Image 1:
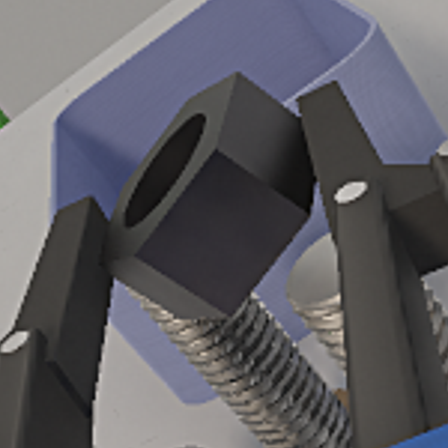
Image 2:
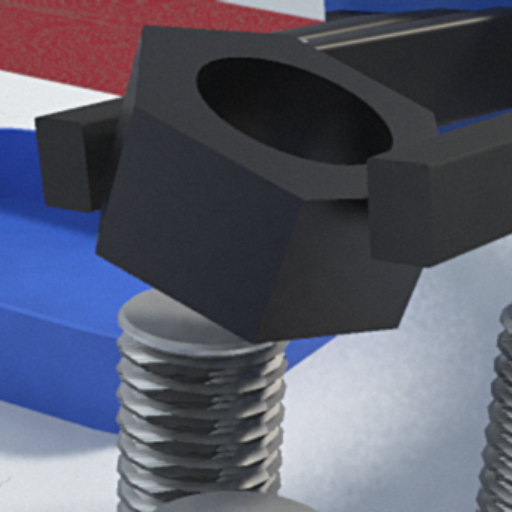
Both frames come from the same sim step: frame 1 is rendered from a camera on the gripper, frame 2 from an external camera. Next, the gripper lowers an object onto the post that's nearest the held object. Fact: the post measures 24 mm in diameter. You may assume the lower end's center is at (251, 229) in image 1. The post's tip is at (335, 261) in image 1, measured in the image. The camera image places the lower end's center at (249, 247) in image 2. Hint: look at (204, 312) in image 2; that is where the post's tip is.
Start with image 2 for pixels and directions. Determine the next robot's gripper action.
Swing the object's top 14° left and 11° farther from the camera, pivoting on its lower end. Move the object 5.7 mm left and 8.8 mm farther from the camera. Then push it straight on.
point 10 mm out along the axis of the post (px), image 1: (306, 223)
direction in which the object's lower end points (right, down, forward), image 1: [0.78, 0.54, 0.32]
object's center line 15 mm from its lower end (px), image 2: (283, 147)
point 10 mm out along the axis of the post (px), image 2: (206, 244)
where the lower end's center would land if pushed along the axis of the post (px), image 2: (245, 340)
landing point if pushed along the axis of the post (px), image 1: (289, 278)
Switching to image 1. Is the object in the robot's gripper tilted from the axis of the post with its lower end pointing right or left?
right
